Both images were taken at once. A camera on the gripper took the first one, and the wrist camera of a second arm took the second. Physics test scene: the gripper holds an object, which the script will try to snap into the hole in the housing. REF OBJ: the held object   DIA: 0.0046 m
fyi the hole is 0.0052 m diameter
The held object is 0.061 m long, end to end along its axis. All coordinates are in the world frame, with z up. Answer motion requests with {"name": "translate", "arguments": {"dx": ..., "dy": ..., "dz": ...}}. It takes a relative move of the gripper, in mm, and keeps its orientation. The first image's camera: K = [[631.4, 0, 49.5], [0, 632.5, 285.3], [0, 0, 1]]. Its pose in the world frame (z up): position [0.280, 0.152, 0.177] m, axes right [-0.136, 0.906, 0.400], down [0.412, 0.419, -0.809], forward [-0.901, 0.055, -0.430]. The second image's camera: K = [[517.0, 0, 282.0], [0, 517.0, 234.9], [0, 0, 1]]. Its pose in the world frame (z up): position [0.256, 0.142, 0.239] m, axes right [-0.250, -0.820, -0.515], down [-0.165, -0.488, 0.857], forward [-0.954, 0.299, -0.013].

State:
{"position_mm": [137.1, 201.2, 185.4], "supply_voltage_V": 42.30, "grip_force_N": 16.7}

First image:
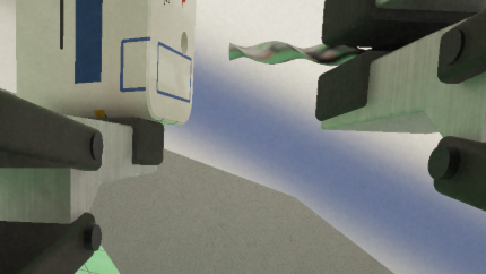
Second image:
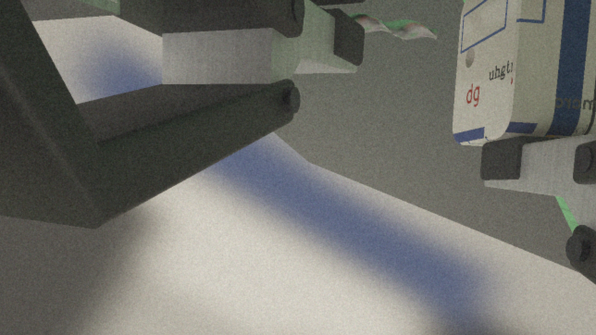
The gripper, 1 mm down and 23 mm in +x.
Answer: {"name": "translate", "arguments": {"dx": 23.0, "dy": 0.0, "dz": -1.0}}

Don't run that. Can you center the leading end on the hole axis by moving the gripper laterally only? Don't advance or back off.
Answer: {"name": "translate", "arguments": {"dx": -6.0, "dy": 0.8, "dz": 2.9}}

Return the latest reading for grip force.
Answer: 16.7 N
